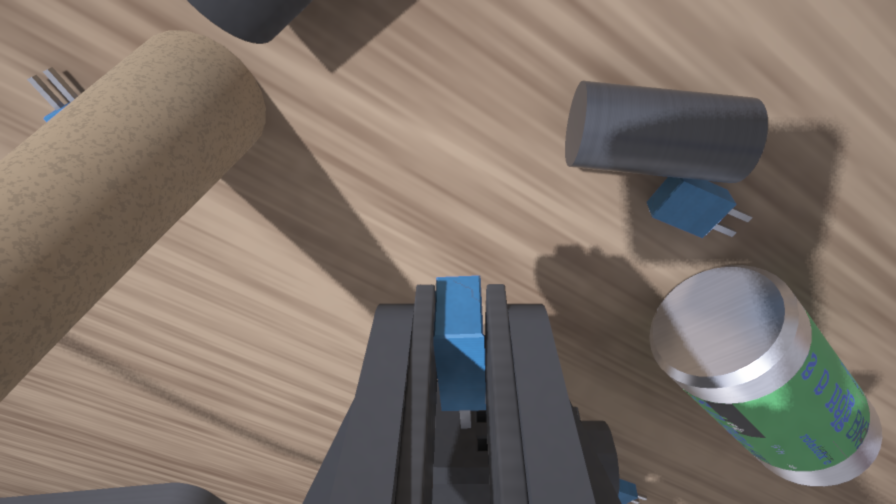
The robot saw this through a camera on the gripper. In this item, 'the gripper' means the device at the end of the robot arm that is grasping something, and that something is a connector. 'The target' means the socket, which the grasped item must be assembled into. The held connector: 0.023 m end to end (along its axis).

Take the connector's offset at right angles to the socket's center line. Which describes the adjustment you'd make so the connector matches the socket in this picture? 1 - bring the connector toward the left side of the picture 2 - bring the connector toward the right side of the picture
2
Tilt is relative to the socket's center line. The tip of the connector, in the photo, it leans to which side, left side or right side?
right
